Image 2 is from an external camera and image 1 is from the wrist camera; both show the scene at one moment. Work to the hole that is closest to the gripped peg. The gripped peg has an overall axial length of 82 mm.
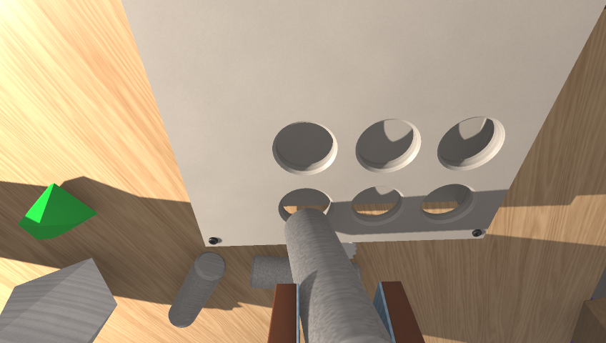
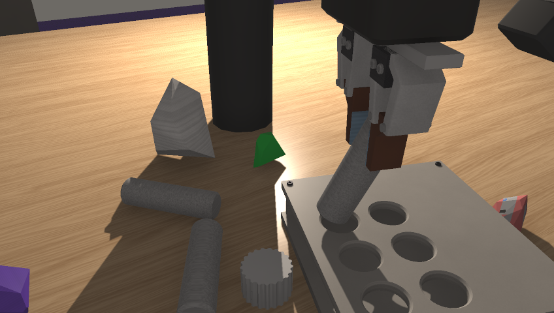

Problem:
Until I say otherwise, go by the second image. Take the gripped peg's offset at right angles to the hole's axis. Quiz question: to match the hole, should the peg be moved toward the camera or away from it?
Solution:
Away from it
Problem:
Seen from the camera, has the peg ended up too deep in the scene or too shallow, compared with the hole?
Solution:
Too shallow
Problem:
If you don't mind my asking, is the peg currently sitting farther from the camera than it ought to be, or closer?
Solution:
closer
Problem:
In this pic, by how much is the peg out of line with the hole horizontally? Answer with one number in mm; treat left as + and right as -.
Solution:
+6.1 mm
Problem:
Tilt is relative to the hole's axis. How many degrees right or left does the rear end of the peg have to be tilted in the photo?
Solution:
22° left.
